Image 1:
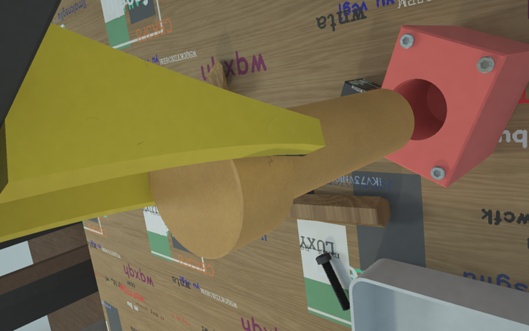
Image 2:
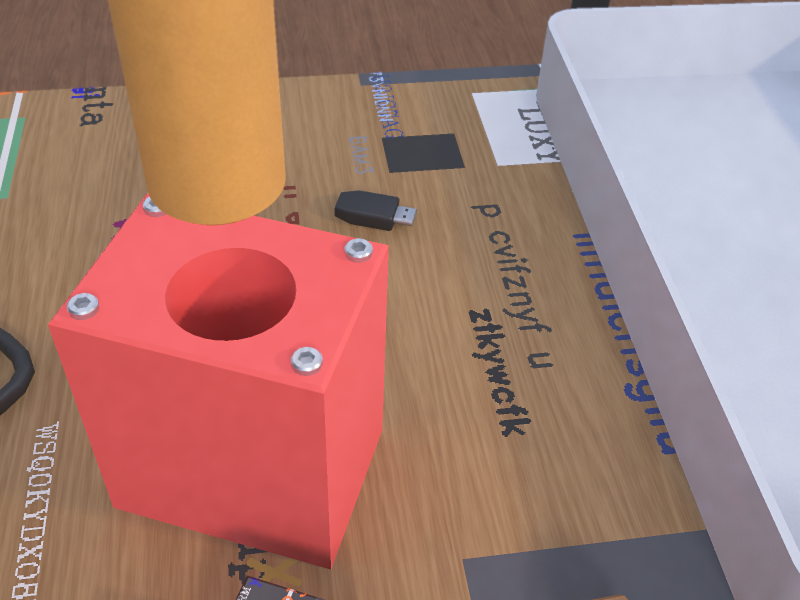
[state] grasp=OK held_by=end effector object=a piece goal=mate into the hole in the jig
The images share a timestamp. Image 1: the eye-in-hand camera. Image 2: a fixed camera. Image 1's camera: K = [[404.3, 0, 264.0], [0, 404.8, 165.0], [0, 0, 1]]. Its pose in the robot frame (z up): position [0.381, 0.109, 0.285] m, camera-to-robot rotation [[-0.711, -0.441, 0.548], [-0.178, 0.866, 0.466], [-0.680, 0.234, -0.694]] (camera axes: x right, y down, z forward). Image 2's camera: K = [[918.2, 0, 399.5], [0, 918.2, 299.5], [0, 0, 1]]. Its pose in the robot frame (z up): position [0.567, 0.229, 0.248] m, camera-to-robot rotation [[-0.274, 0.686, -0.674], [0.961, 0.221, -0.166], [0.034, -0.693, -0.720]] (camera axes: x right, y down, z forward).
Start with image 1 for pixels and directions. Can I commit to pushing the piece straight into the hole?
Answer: Yes. It's lined up and straight, so push it straight in.
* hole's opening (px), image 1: (415, 110)
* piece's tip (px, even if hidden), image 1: (384, 120)
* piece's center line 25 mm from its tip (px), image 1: (352, 131)
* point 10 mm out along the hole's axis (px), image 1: (405, 113)
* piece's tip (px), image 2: (218, 187)
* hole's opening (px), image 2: (231, 292)
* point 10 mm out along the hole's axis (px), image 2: (226, 258)
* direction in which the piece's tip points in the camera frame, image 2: [-0.03, 0.69, 0.72]
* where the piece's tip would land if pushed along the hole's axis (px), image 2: (232, 292)
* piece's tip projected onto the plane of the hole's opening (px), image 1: (415, 110)

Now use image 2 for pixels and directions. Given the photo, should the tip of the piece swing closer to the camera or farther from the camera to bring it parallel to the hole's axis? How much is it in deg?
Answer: 0 deg
